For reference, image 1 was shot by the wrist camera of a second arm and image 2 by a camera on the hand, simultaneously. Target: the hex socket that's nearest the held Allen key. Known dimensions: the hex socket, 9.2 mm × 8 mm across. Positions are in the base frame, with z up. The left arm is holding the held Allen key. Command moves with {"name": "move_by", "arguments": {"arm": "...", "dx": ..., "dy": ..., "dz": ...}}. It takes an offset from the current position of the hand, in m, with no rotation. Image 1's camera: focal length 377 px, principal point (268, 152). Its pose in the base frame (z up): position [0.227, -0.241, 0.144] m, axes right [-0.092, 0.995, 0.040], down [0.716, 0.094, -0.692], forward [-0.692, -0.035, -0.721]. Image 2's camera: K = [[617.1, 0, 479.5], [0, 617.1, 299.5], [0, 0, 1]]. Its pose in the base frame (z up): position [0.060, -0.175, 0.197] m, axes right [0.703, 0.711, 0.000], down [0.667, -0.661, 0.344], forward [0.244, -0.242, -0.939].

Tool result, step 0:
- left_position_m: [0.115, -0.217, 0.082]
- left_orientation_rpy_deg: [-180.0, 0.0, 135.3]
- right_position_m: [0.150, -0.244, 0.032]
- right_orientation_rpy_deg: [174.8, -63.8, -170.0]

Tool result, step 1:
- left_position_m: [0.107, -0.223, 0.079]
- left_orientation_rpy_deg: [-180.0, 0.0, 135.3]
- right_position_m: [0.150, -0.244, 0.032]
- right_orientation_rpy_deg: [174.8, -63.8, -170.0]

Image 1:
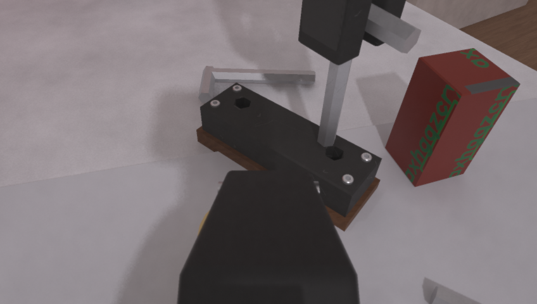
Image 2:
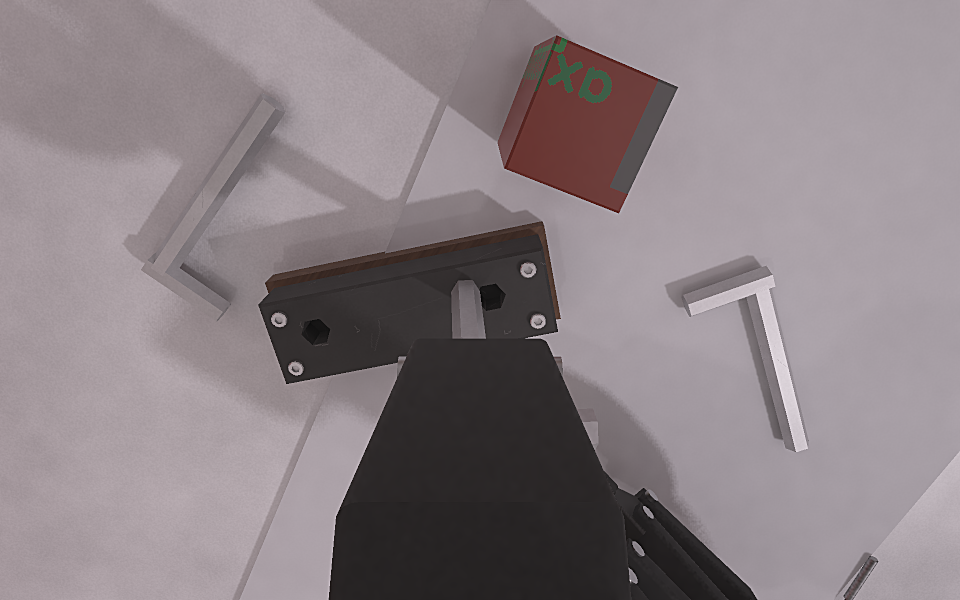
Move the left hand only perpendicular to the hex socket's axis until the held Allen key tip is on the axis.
{"name": "move_by", "arguments": {"arm": "left", "dx": 0.007, "dy": 0.004, "dz": 0.000}}
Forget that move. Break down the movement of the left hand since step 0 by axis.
[-0.008, -0.006, -0.003]
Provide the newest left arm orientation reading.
[-180.0, 0.0, 135.3]
